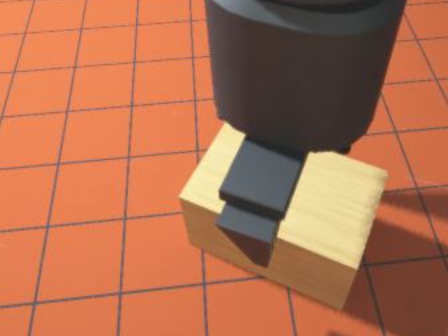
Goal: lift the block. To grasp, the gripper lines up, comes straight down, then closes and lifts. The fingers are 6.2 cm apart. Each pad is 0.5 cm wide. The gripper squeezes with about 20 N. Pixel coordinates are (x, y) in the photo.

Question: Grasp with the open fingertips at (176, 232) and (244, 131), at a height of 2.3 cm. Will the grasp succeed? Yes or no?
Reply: Yes
